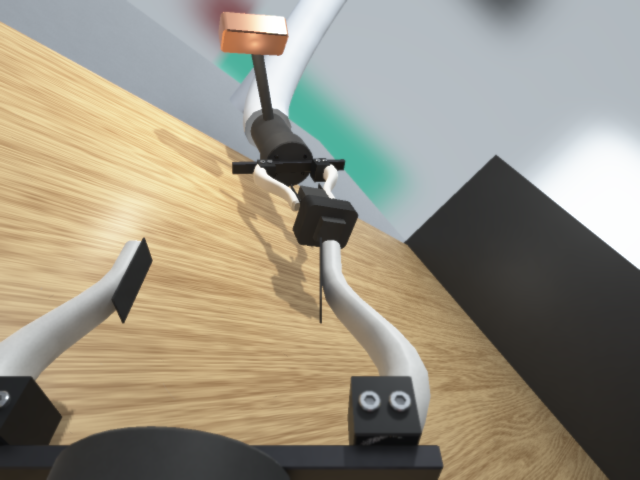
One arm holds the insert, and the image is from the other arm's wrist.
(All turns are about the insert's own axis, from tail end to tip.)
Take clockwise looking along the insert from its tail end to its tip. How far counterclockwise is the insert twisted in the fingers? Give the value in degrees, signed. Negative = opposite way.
12
